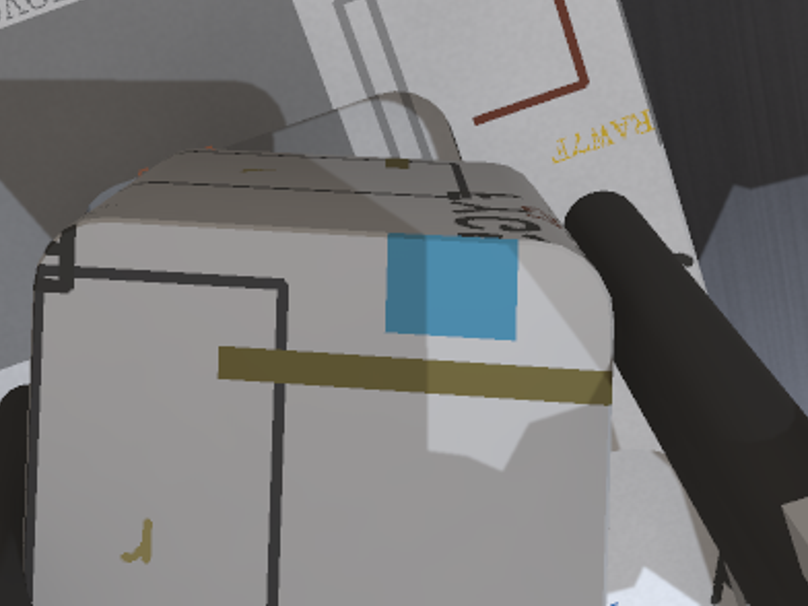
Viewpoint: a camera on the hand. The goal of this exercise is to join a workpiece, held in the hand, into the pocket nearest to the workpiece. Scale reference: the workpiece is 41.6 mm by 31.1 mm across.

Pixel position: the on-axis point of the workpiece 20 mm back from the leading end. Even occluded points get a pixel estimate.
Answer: (325, 372)

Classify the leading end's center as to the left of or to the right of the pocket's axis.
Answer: Right

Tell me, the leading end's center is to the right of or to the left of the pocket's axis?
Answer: Right

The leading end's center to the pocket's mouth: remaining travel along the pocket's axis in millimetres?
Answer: 10 mm

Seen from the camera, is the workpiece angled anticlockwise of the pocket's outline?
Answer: No

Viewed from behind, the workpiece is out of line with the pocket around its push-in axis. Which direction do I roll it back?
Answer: Counterclockwise

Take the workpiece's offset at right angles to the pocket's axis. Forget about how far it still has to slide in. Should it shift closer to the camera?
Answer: No

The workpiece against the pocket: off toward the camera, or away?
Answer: toward the camera

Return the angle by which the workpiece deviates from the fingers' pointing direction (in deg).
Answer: 12

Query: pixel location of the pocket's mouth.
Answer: (296, 267)

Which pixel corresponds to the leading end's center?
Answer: (338, 303)

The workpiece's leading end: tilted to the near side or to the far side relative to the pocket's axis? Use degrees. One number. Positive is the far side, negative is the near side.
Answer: 15

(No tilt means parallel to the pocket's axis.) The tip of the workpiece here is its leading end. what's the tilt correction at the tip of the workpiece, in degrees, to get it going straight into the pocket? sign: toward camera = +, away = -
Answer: +15°

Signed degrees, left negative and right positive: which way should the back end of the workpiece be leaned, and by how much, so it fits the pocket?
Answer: +6°

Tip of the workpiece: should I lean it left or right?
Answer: Left.

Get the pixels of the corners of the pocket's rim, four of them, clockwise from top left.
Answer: (62, 203), (432, 75), (521, 329), (171, 444)

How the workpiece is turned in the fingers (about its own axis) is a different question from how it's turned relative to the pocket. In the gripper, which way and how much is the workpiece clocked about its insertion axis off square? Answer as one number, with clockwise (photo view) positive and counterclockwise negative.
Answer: 21°

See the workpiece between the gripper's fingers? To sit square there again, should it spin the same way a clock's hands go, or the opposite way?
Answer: It should spin the opposite way to a clock's hands, by 21°.
